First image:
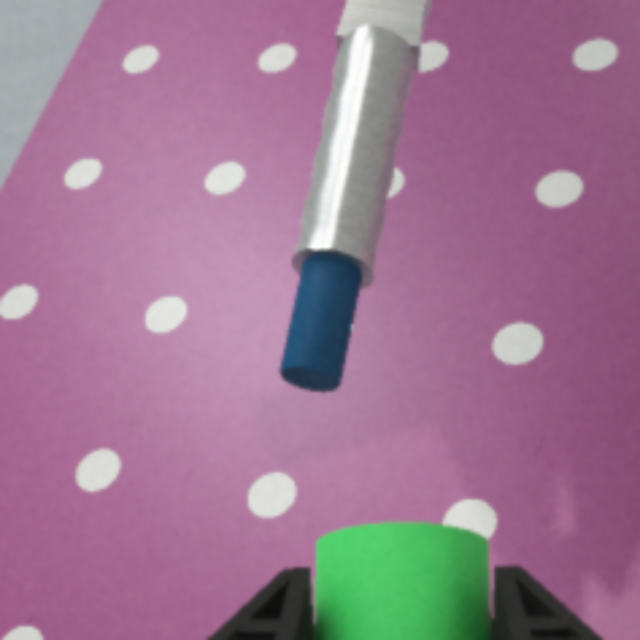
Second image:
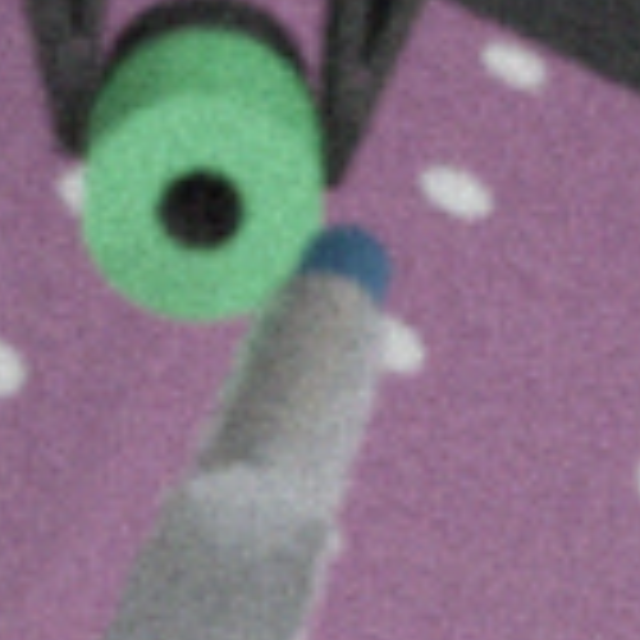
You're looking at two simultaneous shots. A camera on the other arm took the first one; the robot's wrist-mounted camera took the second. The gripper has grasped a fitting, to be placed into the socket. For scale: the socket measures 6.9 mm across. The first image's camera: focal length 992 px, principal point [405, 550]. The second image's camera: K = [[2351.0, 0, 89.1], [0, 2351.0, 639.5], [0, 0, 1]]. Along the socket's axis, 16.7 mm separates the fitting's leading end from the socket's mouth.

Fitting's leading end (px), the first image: [309, 380]
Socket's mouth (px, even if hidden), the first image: [402, 546]
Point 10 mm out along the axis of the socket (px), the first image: [401, 454]
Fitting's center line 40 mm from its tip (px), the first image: [378, 50]
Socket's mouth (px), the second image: [201, 210]
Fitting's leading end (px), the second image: [345, 267]
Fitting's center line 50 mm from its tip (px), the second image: [209, 632]
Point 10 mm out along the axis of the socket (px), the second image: [199, 267]
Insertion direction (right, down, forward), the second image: [0.05, -0.55, 0.83]
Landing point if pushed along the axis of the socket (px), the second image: [335, 171]
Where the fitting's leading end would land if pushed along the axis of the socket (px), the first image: [307, 536]
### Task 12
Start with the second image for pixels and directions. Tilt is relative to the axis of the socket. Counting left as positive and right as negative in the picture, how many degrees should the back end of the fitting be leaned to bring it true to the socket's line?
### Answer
-10°
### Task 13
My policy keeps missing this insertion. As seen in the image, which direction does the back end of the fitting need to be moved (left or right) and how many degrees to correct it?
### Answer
Right, 10 degrees
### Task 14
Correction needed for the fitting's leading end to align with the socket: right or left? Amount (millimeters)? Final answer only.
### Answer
Left, 10.0 mm
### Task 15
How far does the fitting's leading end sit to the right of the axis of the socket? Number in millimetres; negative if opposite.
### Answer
10.0
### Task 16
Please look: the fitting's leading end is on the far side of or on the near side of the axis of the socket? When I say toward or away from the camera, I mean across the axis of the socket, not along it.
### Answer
Near side
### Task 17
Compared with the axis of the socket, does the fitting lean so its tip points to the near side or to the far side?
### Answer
Far side
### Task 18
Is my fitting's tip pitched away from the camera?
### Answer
Yes.
